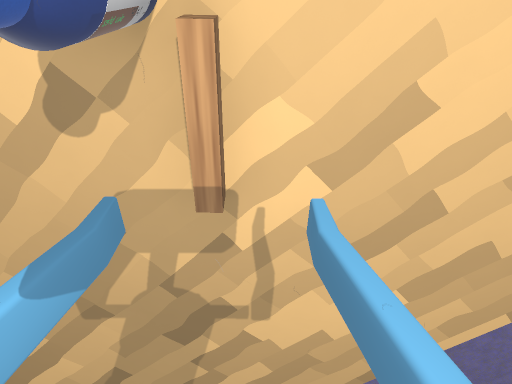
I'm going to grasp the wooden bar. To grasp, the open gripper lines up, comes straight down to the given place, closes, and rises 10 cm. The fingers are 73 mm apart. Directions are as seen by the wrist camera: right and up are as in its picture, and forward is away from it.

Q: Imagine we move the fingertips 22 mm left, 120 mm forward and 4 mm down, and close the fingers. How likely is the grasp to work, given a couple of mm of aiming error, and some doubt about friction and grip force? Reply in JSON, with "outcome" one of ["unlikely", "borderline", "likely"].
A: {"outcome": "borderline"}
